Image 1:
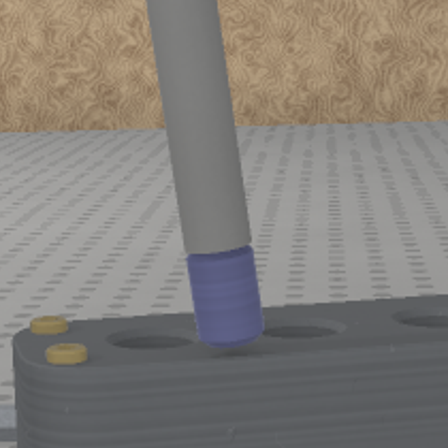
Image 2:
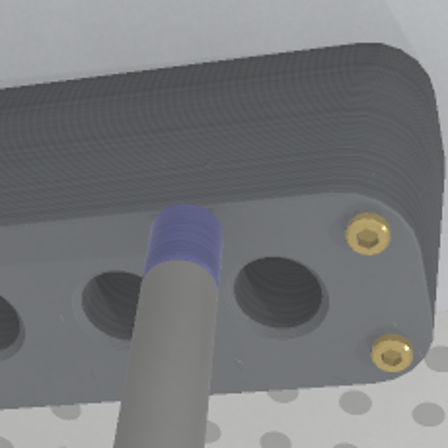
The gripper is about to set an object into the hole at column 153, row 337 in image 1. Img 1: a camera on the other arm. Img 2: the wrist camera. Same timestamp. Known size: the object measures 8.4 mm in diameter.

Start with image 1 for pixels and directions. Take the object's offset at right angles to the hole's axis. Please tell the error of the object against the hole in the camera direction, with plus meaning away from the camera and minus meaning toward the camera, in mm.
-10.1 mm

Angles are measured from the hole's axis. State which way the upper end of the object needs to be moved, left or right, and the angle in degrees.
Right, 7.2 degrees

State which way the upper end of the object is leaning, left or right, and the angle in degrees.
Left, 7.2 degrees

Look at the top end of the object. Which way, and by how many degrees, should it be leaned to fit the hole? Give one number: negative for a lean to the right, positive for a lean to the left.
-7.2°

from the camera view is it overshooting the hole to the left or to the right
to the right

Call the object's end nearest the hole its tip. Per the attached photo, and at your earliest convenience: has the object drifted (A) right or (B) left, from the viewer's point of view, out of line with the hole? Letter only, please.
A

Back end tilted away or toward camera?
toward

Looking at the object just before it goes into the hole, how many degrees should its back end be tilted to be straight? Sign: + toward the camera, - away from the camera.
-1.6°

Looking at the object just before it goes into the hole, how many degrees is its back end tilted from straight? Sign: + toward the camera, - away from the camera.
+1.6°
